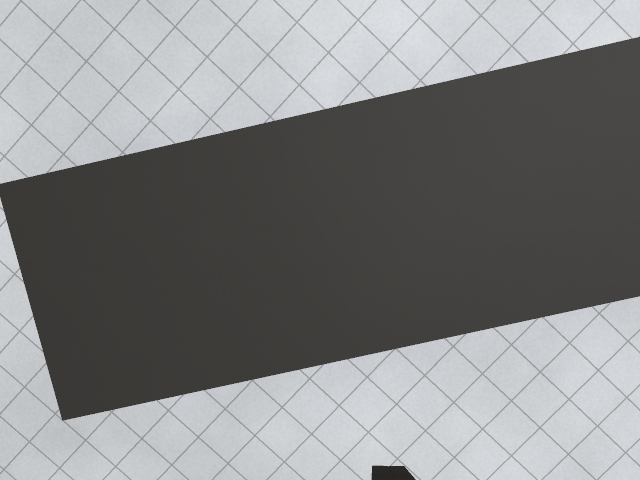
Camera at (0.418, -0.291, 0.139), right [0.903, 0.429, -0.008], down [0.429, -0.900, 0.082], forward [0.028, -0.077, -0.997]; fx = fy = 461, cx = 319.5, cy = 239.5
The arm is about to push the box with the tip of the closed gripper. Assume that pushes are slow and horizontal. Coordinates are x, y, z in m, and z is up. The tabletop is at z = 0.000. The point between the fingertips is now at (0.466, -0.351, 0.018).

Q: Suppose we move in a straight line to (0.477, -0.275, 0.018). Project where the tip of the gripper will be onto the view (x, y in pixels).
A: (551, 245)

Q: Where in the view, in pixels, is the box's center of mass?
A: (338, 233)

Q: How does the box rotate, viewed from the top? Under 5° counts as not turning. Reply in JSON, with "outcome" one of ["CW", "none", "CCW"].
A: {"outcome": "CCW"}
